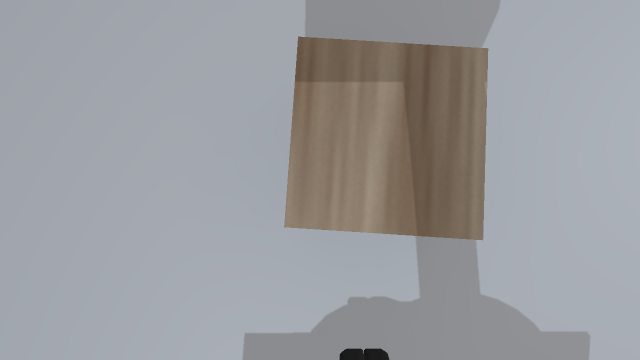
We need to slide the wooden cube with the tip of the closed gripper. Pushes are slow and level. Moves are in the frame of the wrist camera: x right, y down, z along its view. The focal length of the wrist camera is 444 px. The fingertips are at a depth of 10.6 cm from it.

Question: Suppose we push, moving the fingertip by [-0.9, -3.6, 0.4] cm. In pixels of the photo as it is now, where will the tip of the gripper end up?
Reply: [324, 200]

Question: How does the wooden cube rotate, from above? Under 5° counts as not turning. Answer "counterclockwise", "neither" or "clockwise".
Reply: clockwise

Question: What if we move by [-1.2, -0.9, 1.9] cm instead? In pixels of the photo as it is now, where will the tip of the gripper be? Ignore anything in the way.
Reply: [312, 295]
